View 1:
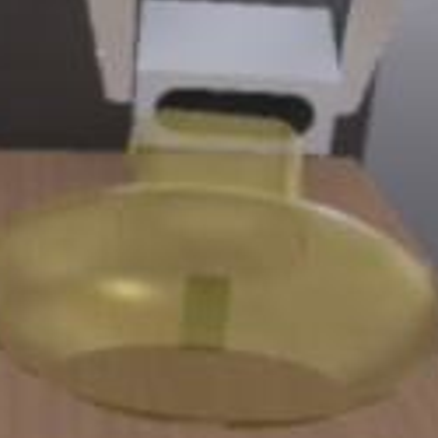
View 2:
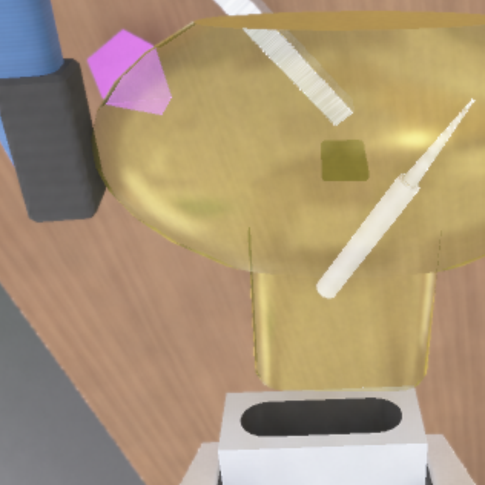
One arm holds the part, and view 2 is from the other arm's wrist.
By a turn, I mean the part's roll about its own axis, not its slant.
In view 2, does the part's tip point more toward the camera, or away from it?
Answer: Away
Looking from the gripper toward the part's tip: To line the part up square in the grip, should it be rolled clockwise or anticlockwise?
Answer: Anticlockwise
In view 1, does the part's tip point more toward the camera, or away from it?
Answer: Away
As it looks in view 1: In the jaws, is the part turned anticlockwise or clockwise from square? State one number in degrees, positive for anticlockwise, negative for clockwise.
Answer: -5
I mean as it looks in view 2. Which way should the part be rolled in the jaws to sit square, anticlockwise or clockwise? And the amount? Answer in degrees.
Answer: Anticlockwise, 5°
